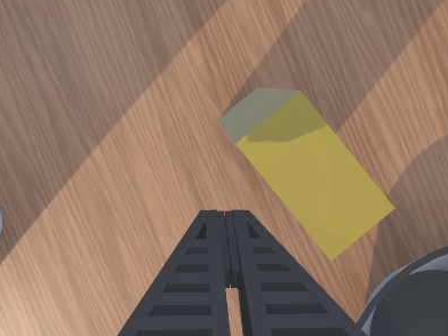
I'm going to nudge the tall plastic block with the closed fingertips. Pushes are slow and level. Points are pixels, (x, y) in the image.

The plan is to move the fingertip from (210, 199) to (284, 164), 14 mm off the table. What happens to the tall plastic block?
It slides, and turns counterclockwise by about 40° (seen from above).
